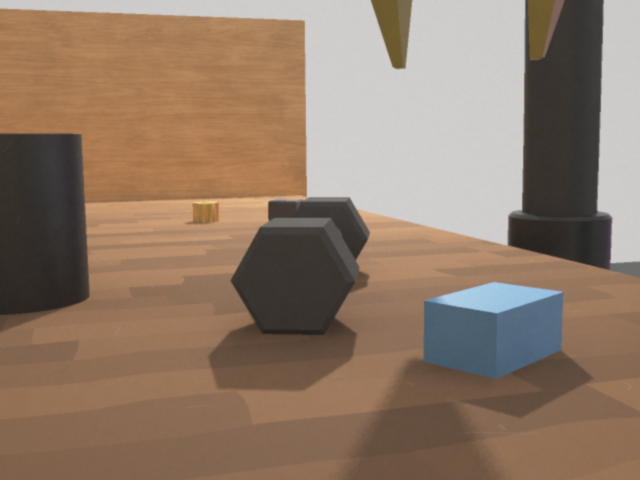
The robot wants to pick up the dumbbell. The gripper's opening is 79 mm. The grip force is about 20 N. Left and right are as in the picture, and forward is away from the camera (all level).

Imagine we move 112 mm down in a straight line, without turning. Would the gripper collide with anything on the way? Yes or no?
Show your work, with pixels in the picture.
Path of the gripper's tip: (464, 64) to (461, 249)
Height above the table: 130 mm to 18 mm
Nothing is in the way.
Answer: No
